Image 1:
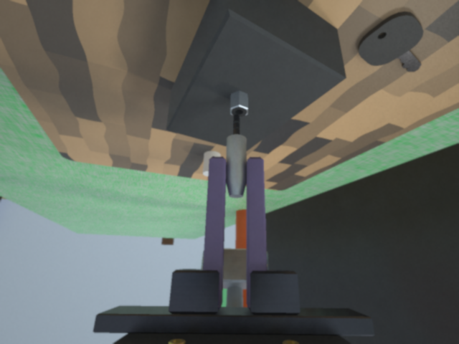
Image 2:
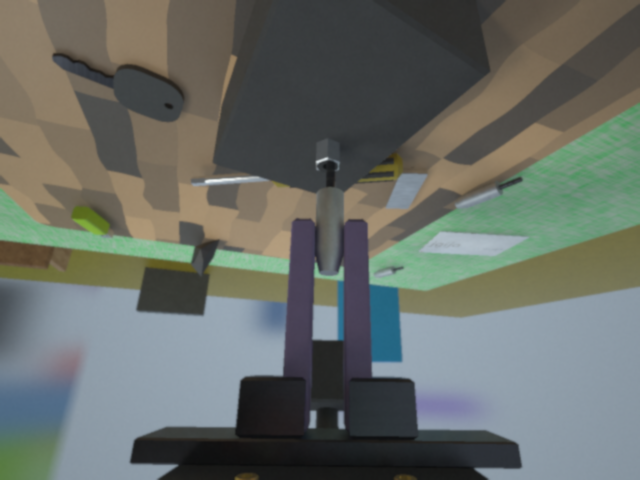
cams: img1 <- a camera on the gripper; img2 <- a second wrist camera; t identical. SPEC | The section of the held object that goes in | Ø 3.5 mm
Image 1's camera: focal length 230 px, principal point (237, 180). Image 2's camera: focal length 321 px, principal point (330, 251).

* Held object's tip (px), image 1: (236, 115)
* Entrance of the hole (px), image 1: (239, 112)
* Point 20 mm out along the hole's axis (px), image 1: (238, 146)
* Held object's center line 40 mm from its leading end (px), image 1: (236, 188)
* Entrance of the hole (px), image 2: (327, 166)
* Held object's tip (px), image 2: (331, 162)
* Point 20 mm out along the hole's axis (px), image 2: (326, 213)
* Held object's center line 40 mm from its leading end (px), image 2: (328, 262)
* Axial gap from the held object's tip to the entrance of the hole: 0 mm
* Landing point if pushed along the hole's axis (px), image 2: (331, 161)
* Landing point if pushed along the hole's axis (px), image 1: (236, 115)
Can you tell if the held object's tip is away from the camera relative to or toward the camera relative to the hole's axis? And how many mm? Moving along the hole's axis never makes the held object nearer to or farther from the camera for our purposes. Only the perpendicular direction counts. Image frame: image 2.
Toward, 3 mm
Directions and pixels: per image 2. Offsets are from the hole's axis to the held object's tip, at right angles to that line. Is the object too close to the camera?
Yes.
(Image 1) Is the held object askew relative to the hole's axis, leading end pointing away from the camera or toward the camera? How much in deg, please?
Toward, 1°
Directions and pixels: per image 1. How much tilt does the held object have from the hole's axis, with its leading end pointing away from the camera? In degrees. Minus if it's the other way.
-1
